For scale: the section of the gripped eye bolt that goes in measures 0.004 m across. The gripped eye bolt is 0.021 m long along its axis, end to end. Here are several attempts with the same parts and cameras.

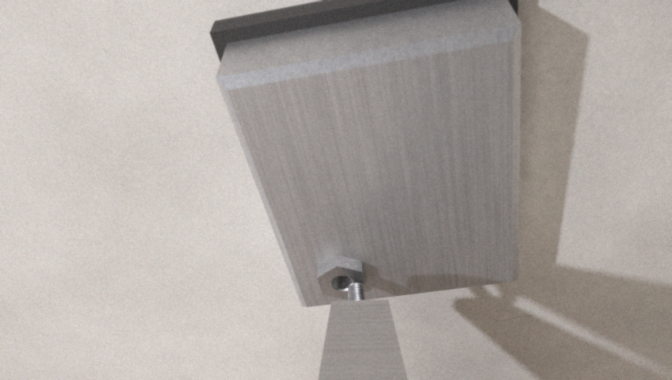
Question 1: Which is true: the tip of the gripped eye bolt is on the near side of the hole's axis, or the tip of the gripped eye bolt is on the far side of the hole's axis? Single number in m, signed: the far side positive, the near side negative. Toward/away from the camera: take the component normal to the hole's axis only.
0.0004
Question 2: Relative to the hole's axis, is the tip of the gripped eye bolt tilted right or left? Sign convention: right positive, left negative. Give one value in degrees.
-3
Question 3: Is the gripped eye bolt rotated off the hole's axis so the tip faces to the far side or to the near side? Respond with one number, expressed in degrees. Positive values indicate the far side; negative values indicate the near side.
-1
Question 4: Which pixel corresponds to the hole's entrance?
(342, 283)
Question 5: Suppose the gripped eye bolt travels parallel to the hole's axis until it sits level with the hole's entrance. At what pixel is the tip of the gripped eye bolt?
(355, 284)
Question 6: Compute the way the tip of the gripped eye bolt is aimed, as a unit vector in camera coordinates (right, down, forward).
[-0.04, -0.64, 0.77]

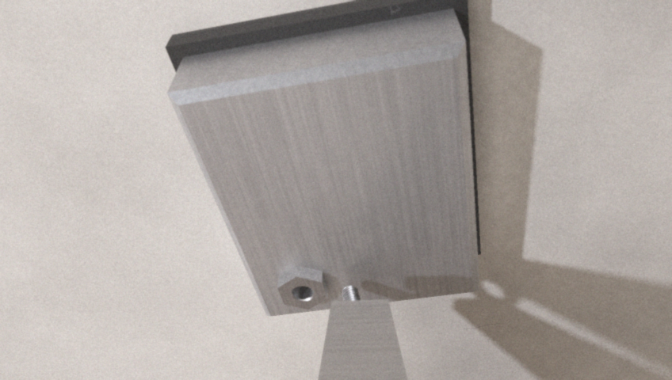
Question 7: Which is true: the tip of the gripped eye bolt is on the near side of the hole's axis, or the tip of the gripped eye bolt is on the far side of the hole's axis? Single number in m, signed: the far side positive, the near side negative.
-0.0019
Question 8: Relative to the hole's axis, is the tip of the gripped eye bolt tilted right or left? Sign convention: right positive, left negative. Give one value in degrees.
-9
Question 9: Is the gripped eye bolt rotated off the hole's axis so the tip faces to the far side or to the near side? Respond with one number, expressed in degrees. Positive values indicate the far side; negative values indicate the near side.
4
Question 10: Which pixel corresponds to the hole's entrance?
(302, 293)
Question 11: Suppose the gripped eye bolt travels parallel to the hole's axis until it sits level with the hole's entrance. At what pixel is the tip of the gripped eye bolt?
(349, 289)
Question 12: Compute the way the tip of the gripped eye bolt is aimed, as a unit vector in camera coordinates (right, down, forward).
[-0.16, -0.58, 0.79]

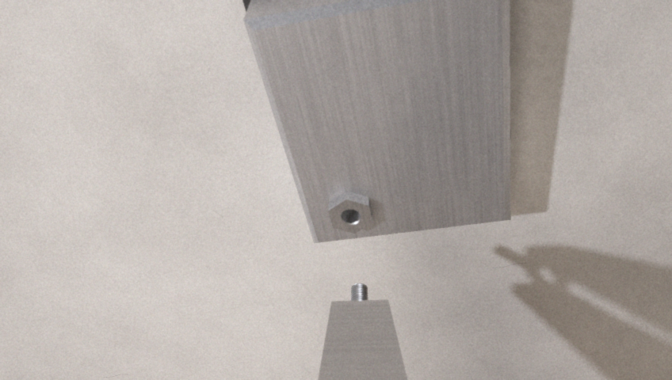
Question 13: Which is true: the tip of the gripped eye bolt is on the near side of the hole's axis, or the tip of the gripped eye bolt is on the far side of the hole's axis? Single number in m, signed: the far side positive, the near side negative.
0.0023
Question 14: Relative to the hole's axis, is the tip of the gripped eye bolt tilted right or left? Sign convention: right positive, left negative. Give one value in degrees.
0
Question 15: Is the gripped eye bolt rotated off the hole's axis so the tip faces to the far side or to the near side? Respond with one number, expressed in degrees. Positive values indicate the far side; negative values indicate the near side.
0
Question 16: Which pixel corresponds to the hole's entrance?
(350, 217)
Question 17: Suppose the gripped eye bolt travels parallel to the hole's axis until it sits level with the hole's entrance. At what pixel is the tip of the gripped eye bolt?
(359, 223)
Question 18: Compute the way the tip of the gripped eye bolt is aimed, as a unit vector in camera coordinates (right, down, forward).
[0.02, -0.63, 0.77]

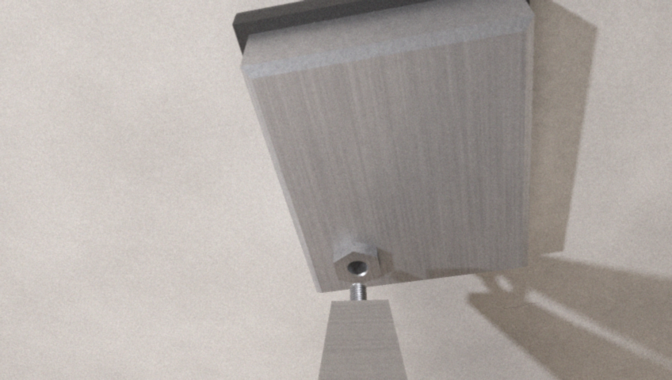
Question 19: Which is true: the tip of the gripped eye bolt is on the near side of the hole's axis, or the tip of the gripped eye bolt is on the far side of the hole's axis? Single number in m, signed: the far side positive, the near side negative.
0.0000
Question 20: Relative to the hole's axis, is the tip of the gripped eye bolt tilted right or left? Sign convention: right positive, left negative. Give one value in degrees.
0
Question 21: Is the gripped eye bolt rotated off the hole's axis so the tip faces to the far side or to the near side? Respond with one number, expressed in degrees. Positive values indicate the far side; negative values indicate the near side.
0
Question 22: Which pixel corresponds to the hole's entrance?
(357, 268)
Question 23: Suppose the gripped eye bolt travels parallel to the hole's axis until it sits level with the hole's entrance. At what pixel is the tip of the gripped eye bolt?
(357, 268)
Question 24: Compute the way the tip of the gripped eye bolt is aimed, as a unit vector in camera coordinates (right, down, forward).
[0.00, -0.64, 0.77]

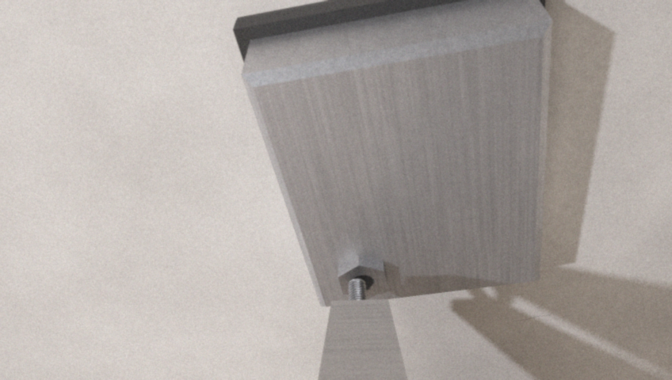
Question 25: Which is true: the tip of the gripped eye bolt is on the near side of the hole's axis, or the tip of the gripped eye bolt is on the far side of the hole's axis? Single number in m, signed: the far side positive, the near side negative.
-0.0004
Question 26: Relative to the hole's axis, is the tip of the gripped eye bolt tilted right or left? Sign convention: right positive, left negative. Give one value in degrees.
-1
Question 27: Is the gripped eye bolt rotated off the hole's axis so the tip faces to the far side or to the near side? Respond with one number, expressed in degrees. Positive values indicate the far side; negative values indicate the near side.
-7
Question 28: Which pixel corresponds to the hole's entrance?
(363, 282)
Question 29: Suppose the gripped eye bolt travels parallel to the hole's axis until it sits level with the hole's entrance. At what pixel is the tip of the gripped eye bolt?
(356, 281)
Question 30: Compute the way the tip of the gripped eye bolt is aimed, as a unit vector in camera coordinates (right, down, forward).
[-0.02, -0.72, 0.69]

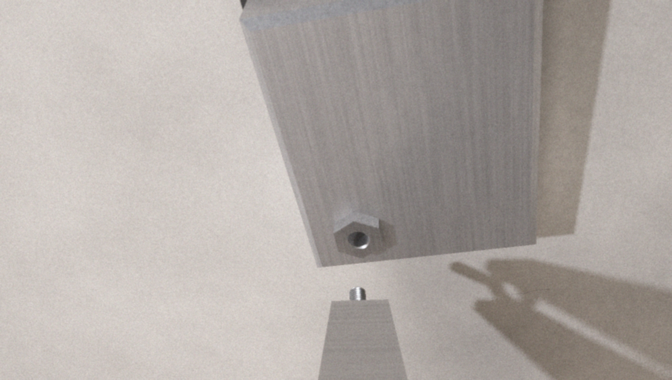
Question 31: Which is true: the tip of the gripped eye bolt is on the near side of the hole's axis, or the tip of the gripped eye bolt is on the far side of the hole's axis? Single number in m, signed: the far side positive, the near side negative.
0.0097
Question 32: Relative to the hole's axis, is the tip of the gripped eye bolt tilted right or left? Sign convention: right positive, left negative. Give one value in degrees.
-3
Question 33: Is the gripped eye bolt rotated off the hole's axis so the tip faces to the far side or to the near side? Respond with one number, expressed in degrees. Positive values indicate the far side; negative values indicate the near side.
4
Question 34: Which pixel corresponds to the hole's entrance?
(358, 240)
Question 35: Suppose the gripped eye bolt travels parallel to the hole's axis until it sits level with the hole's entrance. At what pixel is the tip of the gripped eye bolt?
(357, 269)
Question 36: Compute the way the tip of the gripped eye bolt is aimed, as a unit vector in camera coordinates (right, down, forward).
[-0.01, -0.56, 0.83]

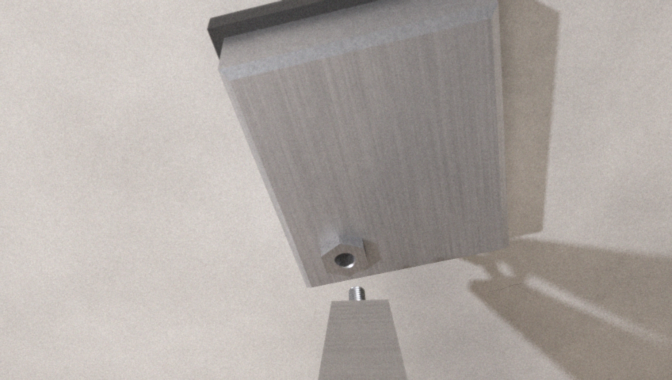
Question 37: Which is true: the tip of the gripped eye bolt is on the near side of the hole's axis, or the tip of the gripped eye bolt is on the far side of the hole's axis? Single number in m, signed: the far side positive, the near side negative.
0.0006
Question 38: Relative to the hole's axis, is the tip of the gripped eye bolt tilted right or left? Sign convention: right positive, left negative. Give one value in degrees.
2
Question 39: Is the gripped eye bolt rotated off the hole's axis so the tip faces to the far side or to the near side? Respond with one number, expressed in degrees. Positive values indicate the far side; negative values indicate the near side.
5
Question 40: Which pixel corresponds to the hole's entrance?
(344, 260)
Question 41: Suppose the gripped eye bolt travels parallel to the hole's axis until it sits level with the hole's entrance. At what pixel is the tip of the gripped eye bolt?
(353, 261)
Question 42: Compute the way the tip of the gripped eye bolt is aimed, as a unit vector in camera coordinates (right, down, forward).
[-0.03, -0.57, 0.82]

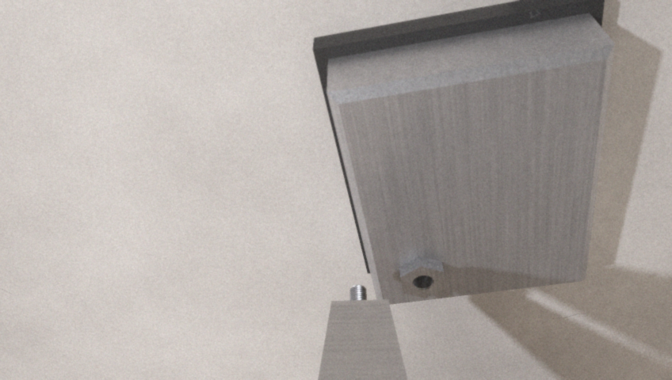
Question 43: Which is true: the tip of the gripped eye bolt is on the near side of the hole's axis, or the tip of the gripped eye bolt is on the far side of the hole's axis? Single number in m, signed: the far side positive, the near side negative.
-0.0071
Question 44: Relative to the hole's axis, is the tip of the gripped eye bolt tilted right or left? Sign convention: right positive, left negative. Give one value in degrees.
0
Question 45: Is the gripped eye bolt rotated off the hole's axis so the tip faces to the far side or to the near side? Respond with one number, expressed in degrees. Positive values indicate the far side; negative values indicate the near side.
3
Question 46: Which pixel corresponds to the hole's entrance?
(423, 282)
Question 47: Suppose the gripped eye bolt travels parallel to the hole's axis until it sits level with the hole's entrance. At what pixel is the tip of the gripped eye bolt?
(357, 268)
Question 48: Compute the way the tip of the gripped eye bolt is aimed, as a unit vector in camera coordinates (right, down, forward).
[0.00, -0.60, 0.80]
